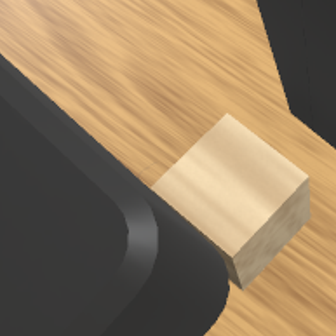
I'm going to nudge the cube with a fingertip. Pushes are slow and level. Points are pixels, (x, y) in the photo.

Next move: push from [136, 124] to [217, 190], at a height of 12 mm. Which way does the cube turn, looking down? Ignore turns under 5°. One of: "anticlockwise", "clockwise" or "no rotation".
no rotation
